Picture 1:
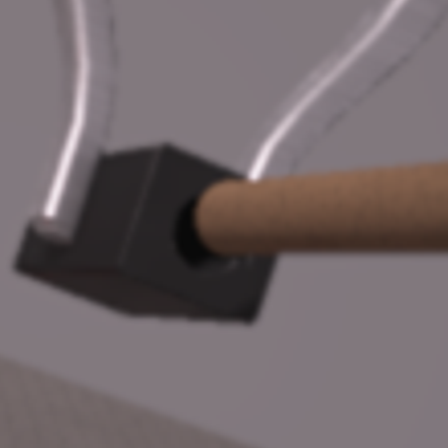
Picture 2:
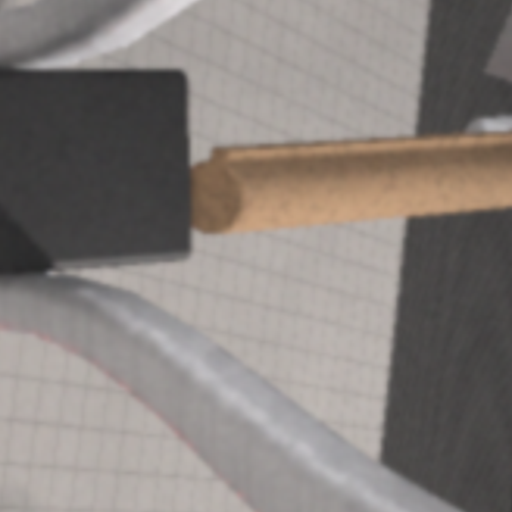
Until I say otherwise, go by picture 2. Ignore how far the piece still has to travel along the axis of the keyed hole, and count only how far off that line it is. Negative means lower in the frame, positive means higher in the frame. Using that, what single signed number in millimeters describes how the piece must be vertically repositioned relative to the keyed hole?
+5 mm
